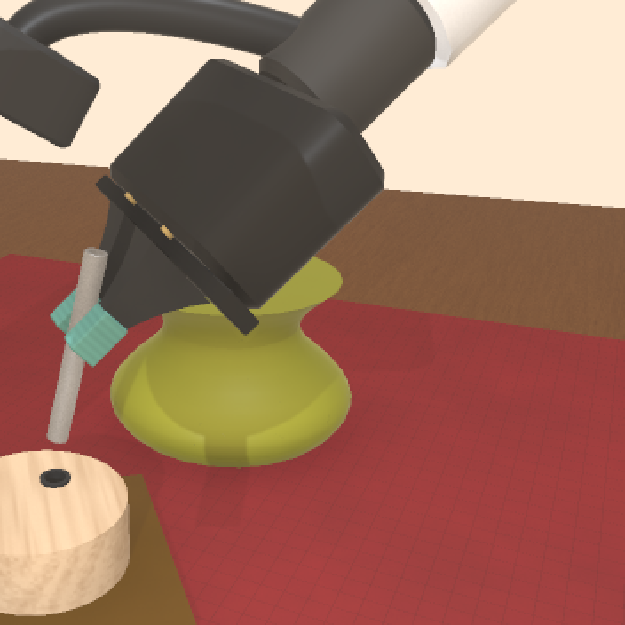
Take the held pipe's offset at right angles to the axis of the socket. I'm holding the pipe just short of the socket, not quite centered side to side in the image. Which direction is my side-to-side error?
Rightward.

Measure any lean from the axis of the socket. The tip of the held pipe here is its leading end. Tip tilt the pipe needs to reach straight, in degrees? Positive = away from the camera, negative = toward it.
-2.4°

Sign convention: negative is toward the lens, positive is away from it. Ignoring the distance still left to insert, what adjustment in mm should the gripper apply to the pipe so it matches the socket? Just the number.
-3.5

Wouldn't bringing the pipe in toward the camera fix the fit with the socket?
Yes

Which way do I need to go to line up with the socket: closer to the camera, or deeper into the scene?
Closer to the camera.

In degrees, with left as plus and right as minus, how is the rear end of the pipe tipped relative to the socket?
-13.9°

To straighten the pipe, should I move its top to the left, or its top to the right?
Top to the left

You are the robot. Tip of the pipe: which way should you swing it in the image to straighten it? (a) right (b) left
a
